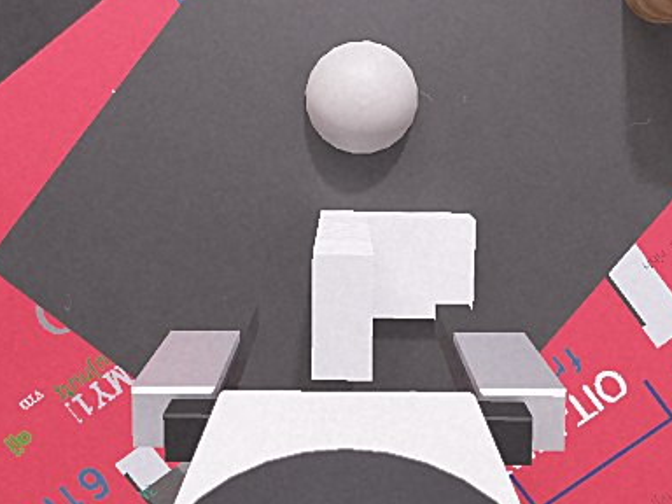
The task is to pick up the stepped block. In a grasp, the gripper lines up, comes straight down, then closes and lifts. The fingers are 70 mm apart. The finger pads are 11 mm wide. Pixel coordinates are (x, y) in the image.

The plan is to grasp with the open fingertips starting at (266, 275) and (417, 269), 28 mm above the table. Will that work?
Yes
